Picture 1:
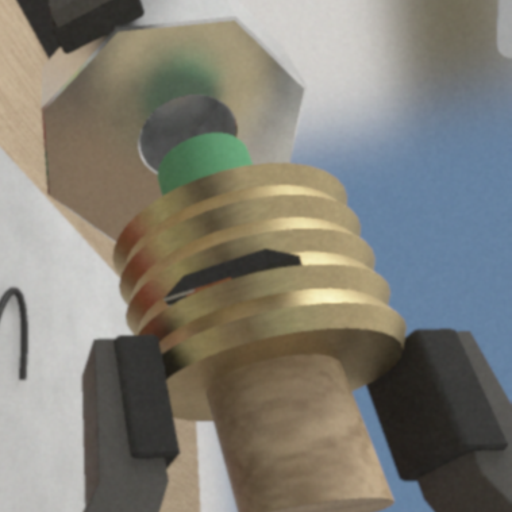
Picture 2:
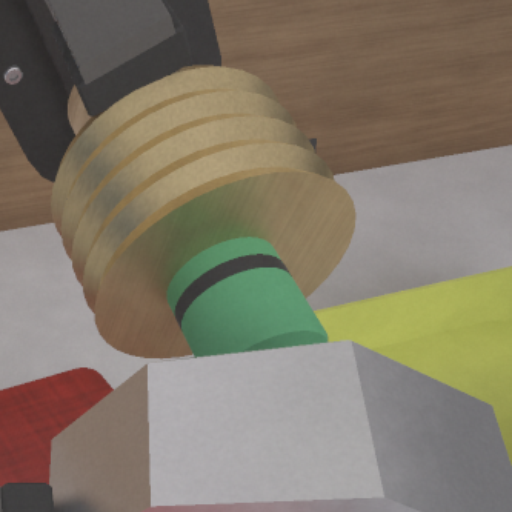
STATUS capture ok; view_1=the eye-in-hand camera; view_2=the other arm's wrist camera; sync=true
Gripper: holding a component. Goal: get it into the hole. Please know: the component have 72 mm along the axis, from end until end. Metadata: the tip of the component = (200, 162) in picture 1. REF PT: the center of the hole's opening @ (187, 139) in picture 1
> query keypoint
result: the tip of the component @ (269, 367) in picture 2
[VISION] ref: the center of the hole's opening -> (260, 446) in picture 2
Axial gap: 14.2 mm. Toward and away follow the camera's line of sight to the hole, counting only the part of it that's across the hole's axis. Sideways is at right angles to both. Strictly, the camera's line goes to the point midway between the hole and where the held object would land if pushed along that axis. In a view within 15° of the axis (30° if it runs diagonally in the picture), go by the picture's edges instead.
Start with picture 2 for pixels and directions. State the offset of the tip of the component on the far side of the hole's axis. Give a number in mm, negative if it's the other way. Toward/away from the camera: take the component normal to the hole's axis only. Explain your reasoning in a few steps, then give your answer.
Picture 2: tip at (269, 367), hole at (260, 446)
Picture 1: tip at (200, 162), hole at (187, 139)
Let g be the gap along the axis, d the offset away from picture 2's camera, and s the offset to the right in picture 2
s ≈ 2.6 mm
In picture 2 it looks 12.3 mm out along the axis: 0.85 g - 0.52 d + 0.01 s = 12.3
In picture 1 it looks 1.3 mm across the axis (right is positive): -0.94 d + 0.35 s = 1.3
Solving: g = 14.2 mm, d = -0.4 mm
Final answer: -0.4
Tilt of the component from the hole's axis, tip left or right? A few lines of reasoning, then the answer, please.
Tip at (269, 367)
50 mm back along its center line: (156, 162)
If it were straight, that would be at (242, 161)
The difference has a component of 83.8 px left
At about 5.7 px/mm, that's 83.8 / 5.7 = 14.7 mm
Its back end leans asin(14.7 / 50) = 17° that way, so its tip points right
Final answer: Right
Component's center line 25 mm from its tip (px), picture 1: (233, 262)
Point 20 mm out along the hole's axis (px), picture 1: (201, 189)
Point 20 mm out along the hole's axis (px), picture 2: (248, 342)
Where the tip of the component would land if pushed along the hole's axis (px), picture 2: (279, 443)
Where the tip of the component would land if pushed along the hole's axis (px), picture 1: (190, 128)
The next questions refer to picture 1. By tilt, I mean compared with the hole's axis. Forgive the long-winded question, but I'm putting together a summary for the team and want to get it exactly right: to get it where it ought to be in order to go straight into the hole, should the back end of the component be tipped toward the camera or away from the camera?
Toward
